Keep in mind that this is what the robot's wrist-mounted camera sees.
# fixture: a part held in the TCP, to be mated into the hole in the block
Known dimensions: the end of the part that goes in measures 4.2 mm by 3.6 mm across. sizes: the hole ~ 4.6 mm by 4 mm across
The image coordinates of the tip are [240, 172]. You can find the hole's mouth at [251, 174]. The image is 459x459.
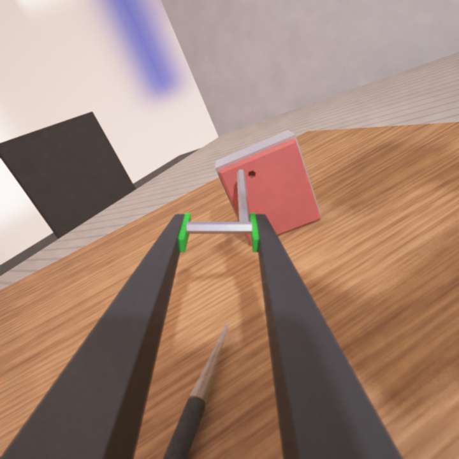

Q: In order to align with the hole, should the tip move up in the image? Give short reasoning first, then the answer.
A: Tip at [240, 172], hole at [251, 174]
Gap along the axis ≈ 10.4 mm
Pushed straight in, it lands at [240, 168]
Its miss has a component of 6.7 px up in the image
Scale that way ≈ 1.79 px/mm
Offset = 6.7 / 1.79 = 3.7 mm
=> No
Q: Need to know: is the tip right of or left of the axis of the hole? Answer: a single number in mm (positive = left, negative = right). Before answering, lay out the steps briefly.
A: Tip at [240, 172], hole at [251, 174]
Gap along the axis ≈ 10.4 mm
Pushed straight in, it lands at [240, 168]
Its miss has a component of 12.0 px left
Scale that way ≈ 1.81 px/mm
Offset = 12.0 / 1.81 = 6.6 mm
=> 6.6
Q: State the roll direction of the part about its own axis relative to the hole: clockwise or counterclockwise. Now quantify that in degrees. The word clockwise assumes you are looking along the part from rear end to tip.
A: Unclear from this view: somewhere between 30° clockwise and 2° counterclockwise. A closer look or another angle would help.
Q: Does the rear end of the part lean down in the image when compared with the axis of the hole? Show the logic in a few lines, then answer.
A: Tip at [240, 172]
50 mm back along its center line: [244, 216]
If it were straight, that would be at [246, 204]
The difference has a component of 11.8 px down in the image
At about 2.49 px/mm, that's 11.8 / 2.49 = 4.7 mm
Its rear end leans asin(4.7 / 50) = 5° that way, so its tip points up in the image
=> Yes
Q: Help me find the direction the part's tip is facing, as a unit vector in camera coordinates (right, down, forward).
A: [0.00, -0.49, 0.87]
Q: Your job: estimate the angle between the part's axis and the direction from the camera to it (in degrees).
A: 19°
